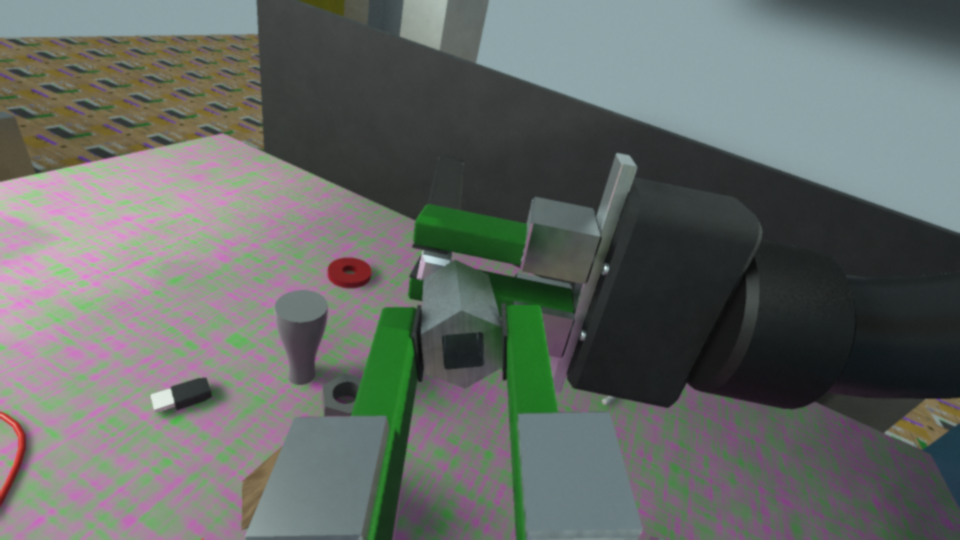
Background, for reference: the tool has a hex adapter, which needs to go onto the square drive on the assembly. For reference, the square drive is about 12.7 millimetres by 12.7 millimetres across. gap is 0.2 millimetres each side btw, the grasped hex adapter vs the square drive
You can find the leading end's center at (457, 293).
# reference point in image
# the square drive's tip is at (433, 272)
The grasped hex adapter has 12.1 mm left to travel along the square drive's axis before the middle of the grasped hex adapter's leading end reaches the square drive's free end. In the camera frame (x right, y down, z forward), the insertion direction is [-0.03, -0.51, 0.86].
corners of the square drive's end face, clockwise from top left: (423, 259), (448, 264), (443, 285), (419, 280)
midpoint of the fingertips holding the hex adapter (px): (462, 327)
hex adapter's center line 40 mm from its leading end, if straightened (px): (453, 362)
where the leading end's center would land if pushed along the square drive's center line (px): (457, 277)

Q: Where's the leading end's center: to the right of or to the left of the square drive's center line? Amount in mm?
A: right, 10 mm

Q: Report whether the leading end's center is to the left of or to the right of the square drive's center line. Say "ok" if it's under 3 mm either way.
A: right

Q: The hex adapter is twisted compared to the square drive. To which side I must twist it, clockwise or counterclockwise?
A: Clockwise

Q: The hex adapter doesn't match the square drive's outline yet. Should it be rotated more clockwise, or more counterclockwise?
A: It should be rotated more clockwise.

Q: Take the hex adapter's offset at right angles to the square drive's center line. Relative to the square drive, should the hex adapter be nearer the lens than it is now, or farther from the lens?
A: Nearer

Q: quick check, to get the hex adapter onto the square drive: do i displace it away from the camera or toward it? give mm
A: toward the camera, 1 mm

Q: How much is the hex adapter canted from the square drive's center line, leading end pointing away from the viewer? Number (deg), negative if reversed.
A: +8

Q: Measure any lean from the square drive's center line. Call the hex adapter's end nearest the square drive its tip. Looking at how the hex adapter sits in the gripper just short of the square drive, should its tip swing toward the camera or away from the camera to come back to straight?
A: Its tip should swing 8° toward the camera.

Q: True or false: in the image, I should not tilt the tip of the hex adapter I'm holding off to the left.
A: True
